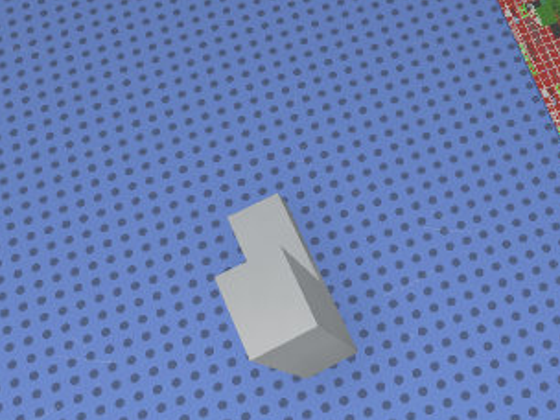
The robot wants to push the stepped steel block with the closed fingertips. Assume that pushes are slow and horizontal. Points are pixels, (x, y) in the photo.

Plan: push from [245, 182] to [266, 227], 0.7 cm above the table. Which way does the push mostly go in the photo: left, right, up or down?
down

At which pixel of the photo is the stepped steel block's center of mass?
[290, 303]

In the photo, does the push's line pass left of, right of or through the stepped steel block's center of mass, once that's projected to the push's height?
Through it

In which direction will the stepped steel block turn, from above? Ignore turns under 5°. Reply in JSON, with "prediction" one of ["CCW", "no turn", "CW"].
{"prediction": "no turn"}
